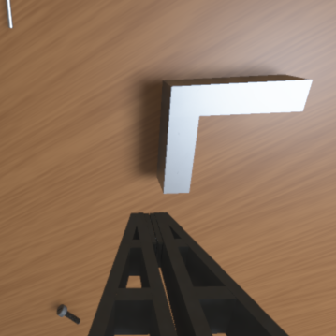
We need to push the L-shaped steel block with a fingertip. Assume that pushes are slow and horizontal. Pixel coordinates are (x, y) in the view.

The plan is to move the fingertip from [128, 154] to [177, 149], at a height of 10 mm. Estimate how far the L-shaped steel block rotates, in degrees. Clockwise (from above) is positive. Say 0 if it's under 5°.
-16

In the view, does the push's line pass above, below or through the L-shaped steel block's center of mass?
Below it

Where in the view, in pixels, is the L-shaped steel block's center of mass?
[205, 118]

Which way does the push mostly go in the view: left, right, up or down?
right
